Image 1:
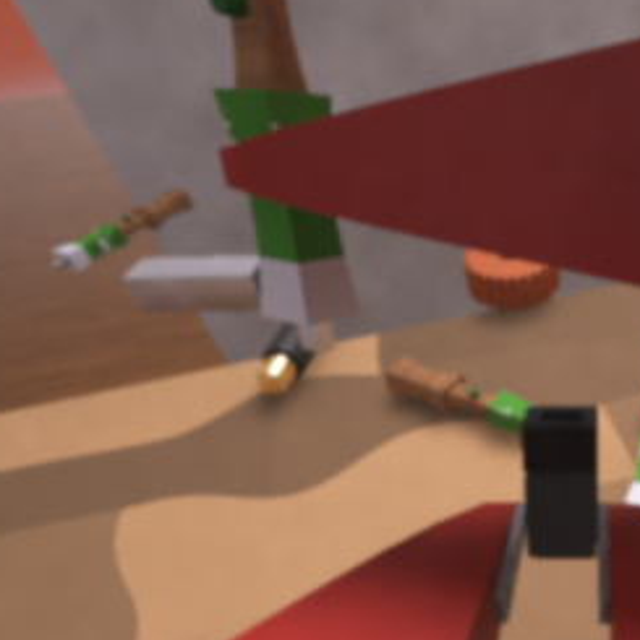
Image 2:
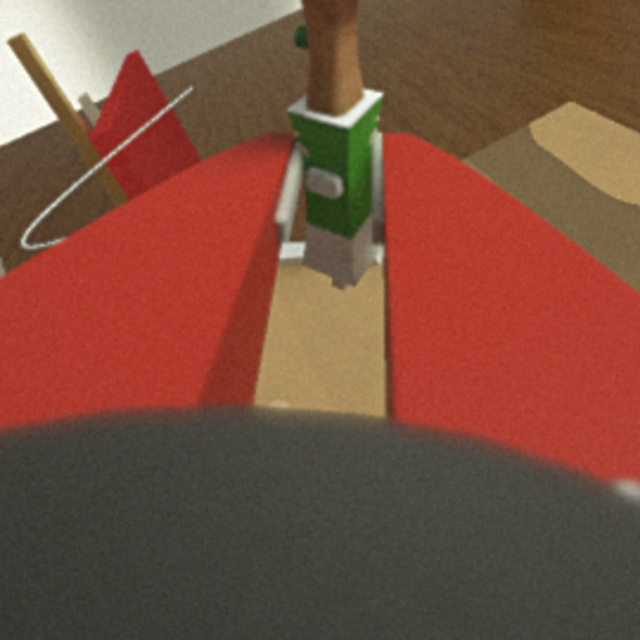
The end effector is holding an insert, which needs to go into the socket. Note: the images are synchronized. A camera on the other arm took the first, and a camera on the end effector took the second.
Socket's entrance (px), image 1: [561, 415]
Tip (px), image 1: [319, 349]
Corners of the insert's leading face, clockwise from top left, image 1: [302, 348], [314, 344], [335, 350], [323, 354]
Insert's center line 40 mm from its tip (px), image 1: [271, 82]
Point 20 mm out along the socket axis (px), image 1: [558, 276]
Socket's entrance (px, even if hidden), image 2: [167, 578]
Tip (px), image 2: [345, 279]
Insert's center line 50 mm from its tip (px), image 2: [332, 36]
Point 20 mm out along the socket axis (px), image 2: [140, 477]
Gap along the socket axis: 4 mm
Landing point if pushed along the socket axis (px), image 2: [345, 295]
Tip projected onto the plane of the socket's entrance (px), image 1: [323, 372]

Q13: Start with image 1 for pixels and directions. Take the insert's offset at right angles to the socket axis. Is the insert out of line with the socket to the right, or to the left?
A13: left

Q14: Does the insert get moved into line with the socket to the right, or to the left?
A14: right

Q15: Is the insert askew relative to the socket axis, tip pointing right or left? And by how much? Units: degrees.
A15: Left, 1.5 degrees

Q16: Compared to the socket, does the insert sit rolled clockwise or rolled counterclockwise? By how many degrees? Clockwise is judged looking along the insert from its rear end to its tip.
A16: Clockwise, 27.1 degrees

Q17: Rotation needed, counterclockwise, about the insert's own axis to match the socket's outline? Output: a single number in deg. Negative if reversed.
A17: +27.1

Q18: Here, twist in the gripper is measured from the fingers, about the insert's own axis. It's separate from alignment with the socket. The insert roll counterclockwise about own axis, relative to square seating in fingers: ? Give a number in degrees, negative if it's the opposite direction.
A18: -27.1

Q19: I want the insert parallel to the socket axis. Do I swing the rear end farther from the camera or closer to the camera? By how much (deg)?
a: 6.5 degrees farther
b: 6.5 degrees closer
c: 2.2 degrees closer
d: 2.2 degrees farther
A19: d

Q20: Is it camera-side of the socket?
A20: No.

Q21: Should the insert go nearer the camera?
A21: Yes
